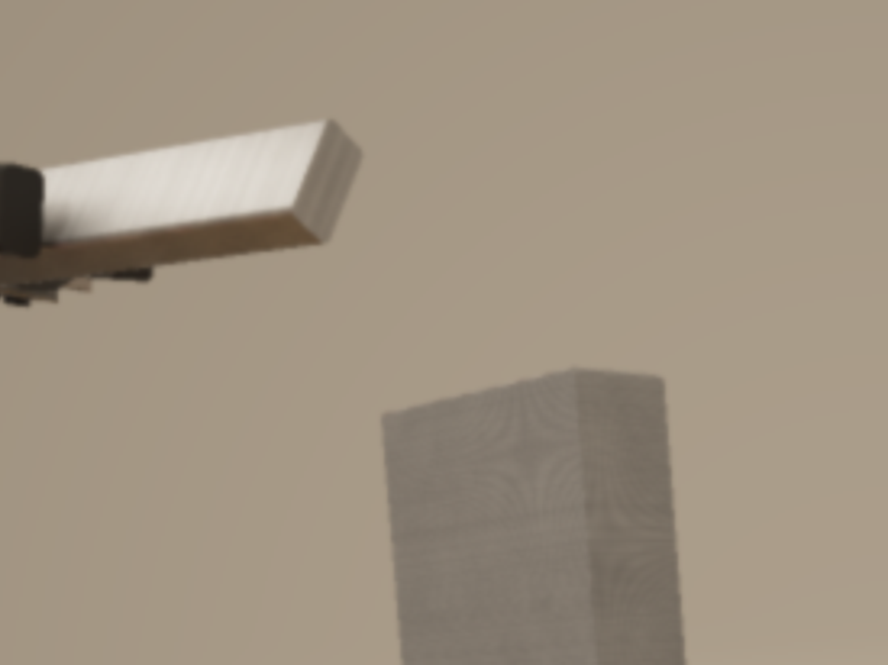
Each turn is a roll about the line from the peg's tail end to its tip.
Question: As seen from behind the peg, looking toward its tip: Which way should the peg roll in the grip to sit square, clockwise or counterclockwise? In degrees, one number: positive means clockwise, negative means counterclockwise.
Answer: +27
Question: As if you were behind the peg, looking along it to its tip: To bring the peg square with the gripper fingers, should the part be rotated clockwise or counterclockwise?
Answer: Clockwise
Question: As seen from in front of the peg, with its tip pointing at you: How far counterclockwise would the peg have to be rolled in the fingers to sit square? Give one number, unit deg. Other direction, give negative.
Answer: +27
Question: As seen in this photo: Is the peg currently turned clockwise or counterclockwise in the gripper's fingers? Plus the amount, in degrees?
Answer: 27° clockwise
